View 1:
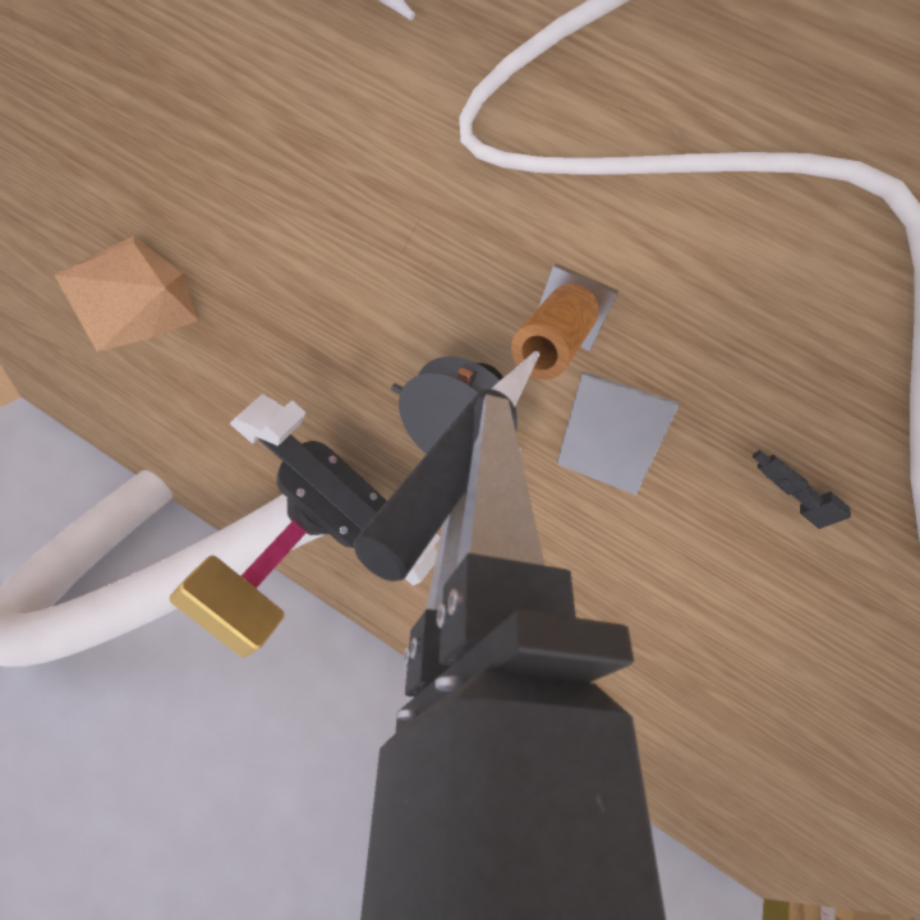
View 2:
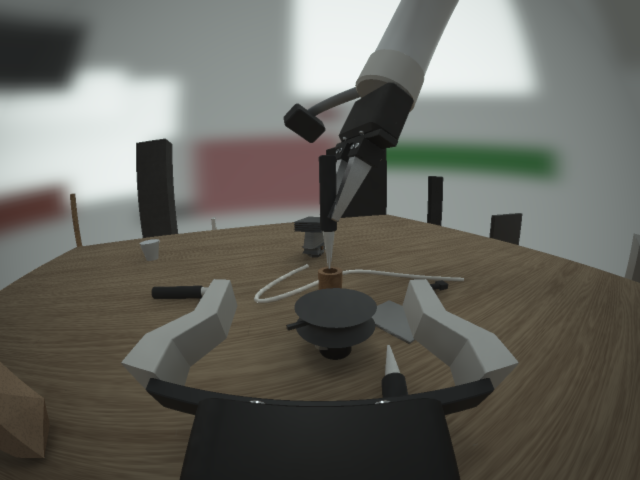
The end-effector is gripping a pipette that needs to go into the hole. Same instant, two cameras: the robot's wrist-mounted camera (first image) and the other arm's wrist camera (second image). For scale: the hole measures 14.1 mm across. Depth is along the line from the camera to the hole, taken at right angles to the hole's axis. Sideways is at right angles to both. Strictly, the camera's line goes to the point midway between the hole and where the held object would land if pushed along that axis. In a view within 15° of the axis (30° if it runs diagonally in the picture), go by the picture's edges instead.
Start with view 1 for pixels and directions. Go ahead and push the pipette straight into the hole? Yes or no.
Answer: Yes. It's lined up and straight, so push it straight in.
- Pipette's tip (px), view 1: (536, 354)
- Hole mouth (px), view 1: (539, 353)
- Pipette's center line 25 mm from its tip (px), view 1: (508, 389)
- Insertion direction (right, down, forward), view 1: [0.47, -0.62, 0.63]
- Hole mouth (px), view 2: (330, 270)
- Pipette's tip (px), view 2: (329, 268)
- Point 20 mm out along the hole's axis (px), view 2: (329, 249)
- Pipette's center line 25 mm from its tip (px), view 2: (328, 242)
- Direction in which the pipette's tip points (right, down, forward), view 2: [0.02, 0.97, 0.23]
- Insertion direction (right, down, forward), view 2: [0.02, 0.97, 0.23]
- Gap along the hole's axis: 2.3 mm
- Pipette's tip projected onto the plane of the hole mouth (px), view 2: (329, 270)
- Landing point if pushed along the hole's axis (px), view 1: (538, 351)
